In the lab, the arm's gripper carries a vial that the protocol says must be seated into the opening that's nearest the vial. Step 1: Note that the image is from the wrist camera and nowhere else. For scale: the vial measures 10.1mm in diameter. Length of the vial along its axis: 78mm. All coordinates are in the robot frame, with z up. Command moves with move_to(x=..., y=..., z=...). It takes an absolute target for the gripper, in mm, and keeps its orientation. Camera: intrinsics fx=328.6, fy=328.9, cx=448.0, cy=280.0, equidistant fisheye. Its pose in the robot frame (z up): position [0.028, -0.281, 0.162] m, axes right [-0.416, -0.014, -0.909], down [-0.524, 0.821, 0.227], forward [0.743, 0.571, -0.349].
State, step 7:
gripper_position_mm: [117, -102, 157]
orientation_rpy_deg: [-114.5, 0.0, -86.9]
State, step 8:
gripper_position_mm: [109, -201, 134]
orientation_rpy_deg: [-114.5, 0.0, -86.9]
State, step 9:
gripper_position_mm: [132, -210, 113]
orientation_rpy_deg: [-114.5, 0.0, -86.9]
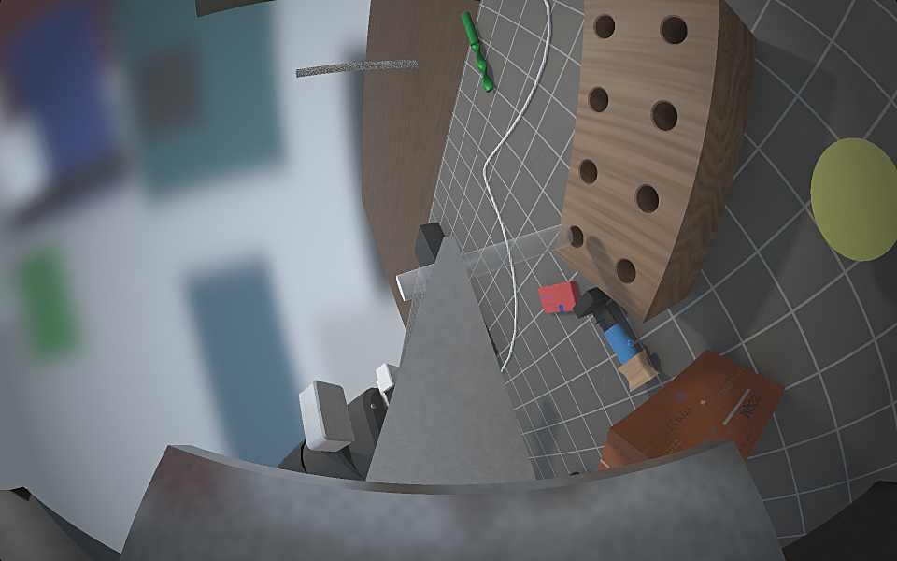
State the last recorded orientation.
[-114.5, 0.0, -86.9]

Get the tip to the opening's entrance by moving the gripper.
move_to(x=136, y=-205, z=102)
